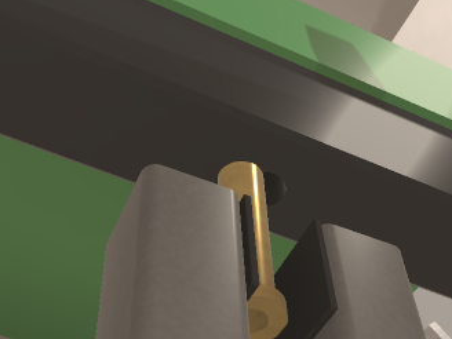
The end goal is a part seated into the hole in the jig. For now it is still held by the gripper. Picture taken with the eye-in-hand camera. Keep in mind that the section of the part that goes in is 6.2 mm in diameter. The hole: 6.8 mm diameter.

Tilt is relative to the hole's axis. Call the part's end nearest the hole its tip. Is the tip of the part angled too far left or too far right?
Too far left
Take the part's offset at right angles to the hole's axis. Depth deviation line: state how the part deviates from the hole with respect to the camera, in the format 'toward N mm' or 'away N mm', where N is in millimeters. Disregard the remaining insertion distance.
toward 12.4 mm
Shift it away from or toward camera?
Away
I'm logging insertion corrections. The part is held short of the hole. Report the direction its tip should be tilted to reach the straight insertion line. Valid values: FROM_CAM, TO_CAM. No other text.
FROM_CAM
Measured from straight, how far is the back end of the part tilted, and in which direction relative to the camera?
4°, away from the camera
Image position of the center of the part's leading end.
x=240, y=179
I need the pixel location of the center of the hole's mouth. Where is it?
x=264, y=189
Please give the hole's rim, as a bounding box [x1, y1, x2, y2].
[242, 172, 285, 206]
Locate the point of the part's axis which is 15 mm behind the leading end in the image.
x=246, y=259
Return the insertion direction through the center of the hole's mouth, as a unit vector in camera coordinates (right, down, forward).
[0.04, -0.67, 0.74]
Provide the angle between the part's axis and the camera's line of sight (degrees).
40
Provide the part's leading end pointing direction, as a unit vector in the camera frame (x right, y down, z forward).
[0.00, -0.72, 0.70]
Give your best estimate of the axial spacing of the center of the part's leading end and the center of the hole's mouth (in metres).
0.0139
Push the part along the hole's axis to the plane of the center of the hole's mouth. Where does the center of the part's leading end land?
x=239, y=123
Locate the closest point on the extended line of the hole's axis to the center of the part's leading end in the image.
x=267, y=247
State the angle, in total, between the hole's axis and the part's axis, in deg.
4
